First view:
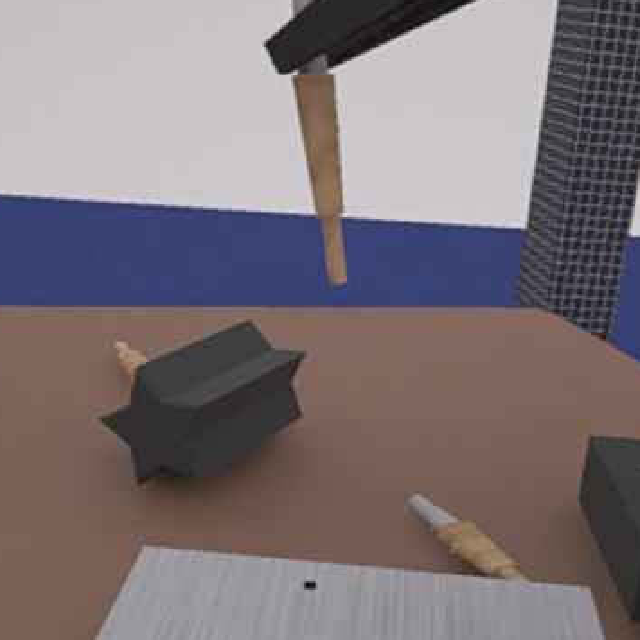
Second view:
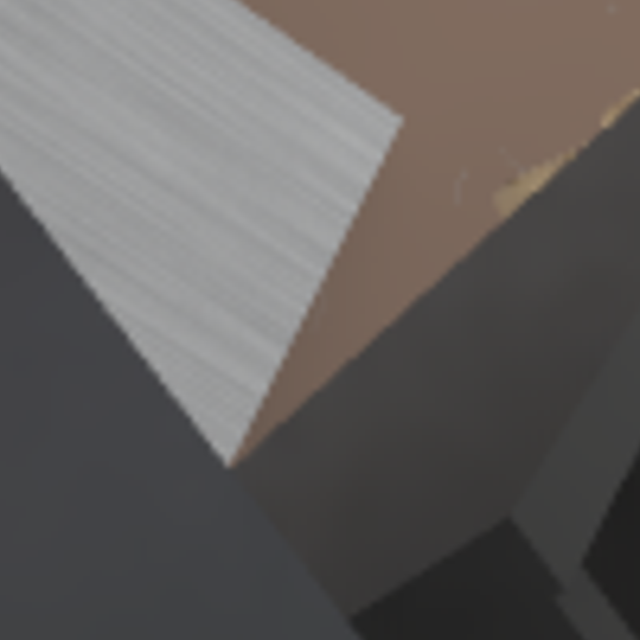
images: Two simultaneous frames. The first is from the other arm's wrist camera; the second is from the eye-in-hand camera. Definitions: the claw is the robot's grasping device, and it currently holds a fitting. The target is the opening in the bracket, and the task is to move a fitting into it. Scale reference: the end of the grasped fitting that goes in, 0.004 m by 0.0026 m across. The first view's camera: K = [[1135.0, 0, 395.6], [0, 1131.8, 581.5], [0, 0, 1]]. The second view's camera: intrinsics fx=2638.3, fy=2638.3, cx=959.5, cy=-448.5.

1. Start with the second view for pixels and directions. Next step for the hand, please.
Tilt the fitting's tail end 14 deg toward the viewer, pivoting on its leading end. Roll it 19 deg anticlockwise, as seen from its tail end. Move the fitting 2 mm away from the viewer. Then slide it straight in.
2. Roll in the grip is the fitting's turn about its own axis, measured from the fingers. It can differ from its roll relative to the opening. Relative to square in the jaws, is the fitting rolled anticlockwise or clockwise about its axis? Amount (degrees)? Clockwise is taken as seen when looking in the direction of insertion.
Hard to tell from this view: somewhere between 13 deg clockwise and 16 deg anticlockwise. A closer look or another angle would help.
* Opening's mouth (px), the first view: (309, 585)
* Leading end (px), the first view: (338, 282)
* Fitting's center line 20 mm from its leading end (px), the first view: (324, 164)
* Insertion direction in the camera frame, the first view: [-0.09, 0.89, 0.45]
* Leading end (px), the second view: (514, 212)
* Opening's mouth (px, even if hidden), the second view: (126, 396)
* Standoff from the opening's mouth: 62 mm
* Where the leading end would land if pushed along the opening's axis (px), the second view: (110, 408)
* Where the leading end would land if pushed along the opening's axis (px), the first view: (317, 587)
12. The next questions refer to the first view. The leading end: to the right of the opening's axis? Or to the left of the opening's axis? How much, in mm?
Right, 1 mm
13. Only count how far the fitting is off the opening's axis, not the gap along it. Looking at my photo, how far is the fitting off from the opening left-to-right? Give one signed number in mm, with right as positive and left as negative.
+1 mm
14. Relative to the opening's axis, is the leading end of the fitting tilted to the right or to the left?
Right
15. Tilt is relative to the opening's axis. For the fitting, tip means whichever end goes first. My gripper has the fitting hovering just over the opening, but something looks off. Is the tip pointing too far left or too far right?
Too far right.
